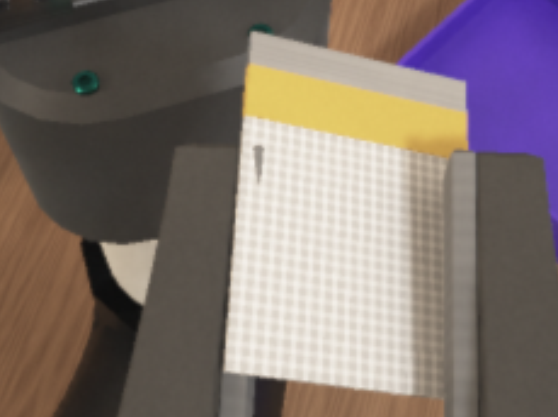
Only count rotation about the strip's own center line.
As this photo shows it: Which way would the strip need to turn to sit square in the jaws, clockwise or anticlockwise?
Anticlockwise

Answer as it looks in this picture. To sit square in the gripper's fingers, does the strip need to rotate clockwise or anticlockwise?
Anticlockwise

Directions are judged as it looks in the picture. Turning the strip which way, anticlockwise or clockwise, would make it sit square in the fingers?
Anticlockwise
